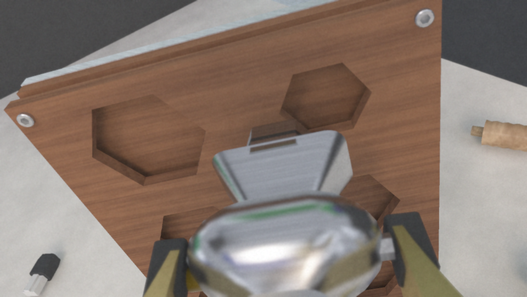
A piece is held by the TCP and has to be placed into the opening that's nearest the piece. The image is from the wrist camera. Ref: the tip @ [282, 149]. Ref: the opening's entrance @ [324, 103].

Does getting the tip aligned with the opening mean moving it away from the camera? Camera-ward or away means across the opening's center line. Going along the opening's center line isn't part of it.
No
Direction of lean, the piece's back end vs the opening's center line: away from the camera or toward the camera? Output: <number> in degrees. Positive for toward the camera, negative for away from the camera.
0
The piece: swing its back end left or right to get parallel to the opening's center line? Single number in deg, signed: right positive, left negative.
+3
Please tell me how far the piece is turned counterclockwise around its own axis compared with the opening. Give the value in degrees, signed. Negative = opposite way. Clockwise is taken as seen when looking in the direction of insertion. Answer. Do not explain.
+1
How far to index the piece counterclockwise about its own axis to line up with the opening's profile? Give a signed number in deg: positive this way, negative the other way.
-1
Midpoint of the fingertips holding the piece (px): [284, 235]
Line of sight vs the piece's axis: 42 degrees
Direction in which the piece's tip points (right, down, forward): [0.02, -0.66, 0.75]
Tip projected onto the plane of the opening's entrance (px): [280, 127]
